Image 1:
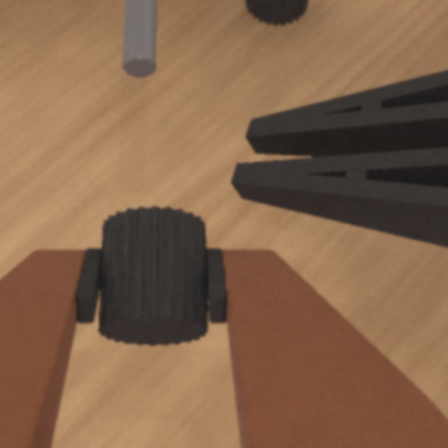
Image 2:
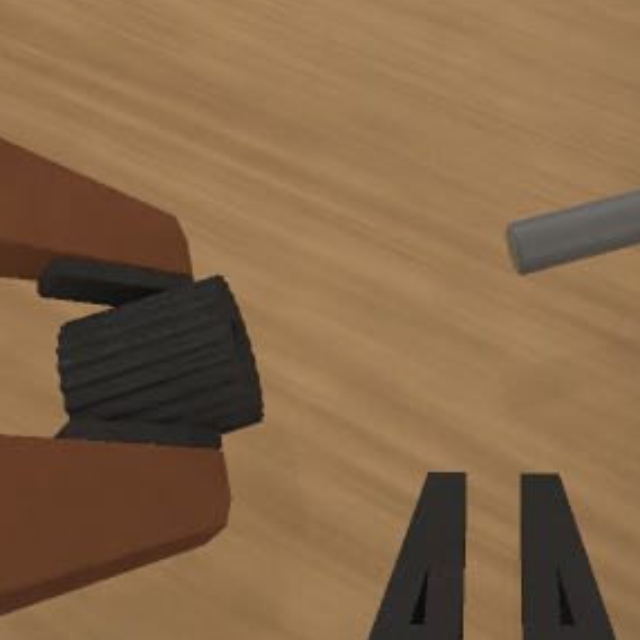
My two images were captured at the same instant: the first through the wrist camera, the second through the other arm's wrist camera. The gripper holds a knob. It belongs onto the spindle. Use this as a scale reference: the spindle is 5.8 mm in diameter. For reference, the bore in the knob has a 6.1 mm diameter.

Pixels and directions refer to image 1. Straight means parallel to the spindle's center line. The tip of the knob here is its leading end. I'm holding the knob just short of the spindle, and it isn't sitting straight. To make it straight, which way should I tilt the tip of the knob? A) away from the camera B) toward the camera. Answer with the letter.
A
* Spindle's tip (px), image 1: (139, 68)
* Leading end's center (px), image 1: (154, 226)
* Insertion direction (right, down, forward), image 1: [0.00, -0.82, 0.57]
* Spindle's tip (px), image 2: (512, 250)
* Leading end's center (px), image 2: (240, 347)
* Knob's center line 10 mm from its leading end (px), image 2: (143, 378)
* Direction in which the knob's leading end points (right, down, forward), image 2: [0.95, -0.29, 0.10]
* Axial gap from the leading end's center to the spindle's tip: 29.7 mm
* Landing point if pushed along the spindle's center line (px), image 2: (520, 272)
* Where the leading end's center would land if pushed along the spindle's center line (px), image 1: (156, 68)
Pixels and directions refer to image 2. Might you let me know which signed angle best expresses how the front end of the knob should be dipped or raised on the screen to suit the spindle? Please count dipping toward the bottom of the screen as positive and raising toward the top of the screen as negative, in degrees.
+3°
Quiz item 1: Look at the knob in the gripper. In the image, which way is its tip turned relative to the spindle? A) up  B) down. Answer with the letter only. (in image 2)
A
